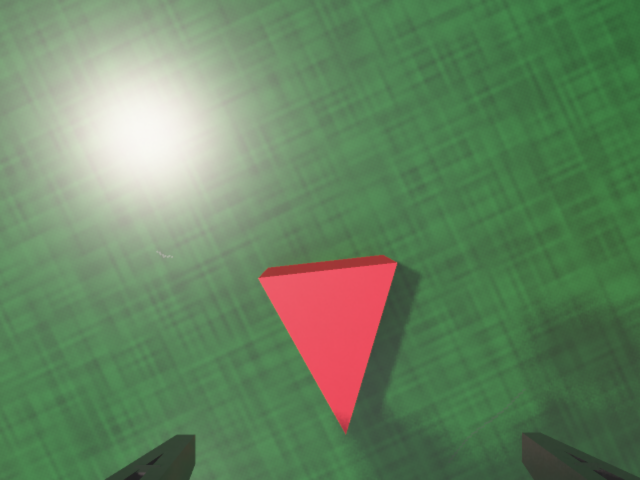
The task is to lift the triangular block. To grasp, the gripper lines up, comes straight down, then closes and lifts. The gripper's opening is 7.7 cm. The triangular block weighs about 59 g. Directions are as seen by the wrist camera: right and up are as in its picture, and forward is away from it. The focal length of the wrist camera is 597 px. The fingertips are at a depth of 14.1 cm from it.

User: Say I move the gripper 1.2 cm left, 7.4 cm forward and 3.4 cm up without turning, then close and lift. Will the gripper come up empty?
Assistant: No.

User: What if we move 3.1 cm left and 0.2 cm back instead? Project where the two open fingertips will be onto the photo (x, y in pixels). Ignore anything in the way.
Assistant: (61, 451) and (392, 449)

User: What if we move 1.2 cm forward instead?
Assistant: (205, 432) and (506, 431)
